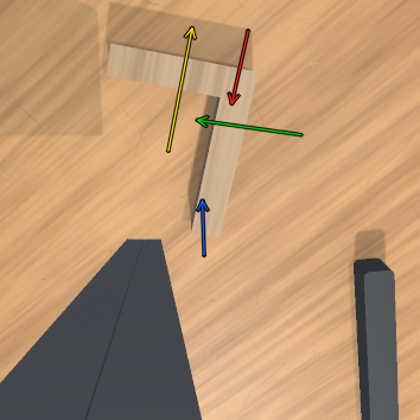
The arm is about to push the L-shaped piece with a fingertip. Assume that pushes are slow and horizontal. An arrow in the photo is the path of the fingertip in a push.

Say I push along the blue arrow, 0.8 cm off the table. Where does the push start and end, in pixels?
From (204, 255) to (202, 200)

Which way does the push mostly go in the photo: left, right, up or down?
up

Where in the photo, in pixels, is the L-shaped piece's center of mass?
(200, 120)

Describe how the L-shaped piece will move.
It slides along with almost no turn.
